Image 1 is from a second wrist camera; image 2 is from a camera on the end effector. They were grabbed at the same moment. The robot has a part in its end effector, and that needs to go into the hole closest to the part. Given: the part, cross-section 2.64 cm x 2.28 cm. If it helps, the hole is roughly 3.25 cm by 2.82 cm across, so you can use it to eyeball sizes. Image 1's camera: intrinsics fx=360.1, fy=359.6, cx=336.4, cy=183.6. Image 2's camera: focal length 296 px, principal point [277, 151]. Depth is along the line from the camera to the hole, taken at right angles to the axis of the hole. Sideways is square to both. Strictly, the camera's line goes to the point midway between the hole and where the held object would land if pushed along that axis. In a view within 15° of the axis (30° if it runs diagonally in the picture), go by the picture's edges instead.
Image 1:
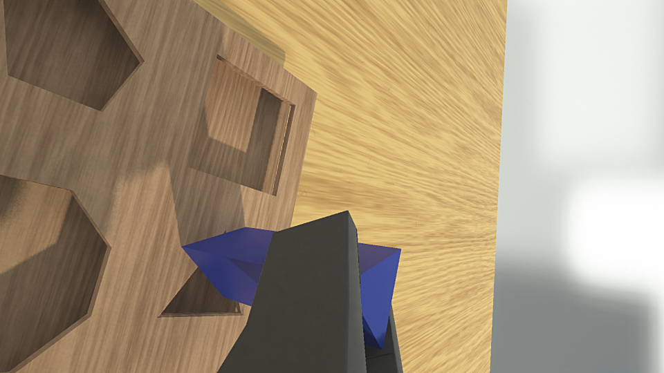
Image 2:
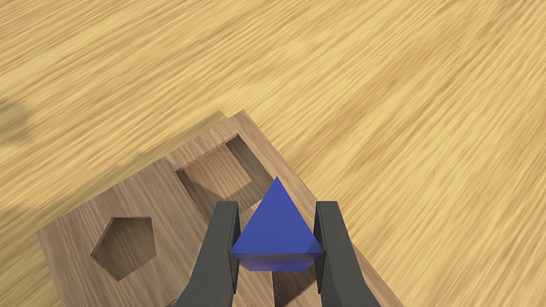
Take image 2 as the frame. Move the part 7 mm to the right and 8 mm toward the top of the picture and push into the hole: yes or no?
No. That move goes the wrong way. Twist the part 36° anticlockwise, as seen from its tail end. Move the part 7 mm to the right and 8 mm toward the bottom of the picture. Then push it straight in.
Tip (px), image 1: [218, 256]
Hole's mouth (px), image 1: [212, 286]
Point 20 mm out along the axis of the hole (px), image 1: [249, 298]
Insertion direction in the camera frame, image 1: [-0.80, -0.02, 0.60]
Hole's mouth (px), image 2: [291, 272]
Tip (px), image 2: [277, 254]
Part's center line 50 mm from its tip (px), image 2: [277, 235]
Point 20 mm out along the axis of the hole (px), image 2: [293, 268]
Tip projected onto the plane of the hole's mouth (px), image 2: [277, 254]
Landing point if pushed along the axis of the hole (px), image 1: [218, 256]
